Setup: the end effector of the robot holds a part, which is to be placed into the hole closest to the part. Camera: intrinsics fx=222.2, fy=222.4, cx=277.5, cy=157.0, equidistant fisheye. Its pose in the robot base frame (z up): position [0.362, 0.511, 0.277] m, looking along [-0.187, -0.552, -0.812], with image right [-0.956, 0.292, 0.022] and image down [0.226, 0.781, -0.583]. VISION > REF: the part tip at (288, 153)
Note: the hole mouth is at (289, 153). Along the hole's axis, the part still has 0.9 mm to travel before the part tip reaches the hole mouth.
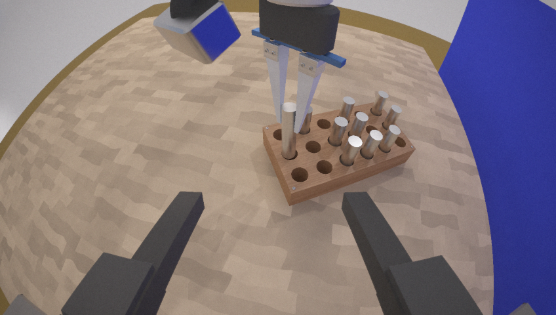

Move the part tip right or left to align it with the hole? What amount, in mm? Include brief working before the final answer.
Leading end at (288, 153), hole at (289, 153)
Gap along the axis ≈ 0.9 mm
Pushed straight in, it lands at (288, 153)
Its miss has a component of 1.0 px left
Scale that way ≈ 0.74 px/mm
Offset = 1.0 / 0.74 = 1.4 mm
Answer: Right, 1.4 mm
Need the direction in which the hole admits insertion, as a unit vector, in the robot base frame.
[0.00, 0.00, -1.00]
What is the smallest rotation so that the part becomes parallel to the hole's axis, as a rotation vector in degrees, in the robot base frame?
[-5, -1, 0]
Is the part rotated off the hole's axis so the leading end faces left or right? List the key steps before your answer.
Leading end at (288, 153)
50 mm back along its center line: (289, 125)
If it were straight, that would be at (291, 127)
The difference has a component of 2.1 px left
At about 0.86 px/mm, that's 2.1 / 0.86 = 2.4 mm
Its top leans asin(2.4 / 50) = 3° that way, so its leading end points right
Answer: Right
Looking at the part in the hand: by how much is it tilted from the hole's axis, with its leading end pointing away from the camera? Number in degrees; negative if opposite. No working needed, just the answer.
-4
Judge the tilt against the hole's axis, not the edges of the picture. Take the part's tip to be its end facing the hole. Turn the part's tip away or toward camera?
away
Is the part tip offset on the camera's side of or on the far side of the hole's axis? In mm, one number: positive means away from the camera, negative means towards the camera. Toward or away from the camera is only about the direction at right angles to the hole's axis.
-1.2
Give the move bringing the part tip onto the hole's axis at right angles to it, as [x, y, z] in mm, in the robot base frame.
[-1.7, -0.5, 0.0]
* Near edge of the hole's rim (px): (288, 159)
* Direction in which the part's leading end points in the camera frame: [0.02, 0.64, 0.77]
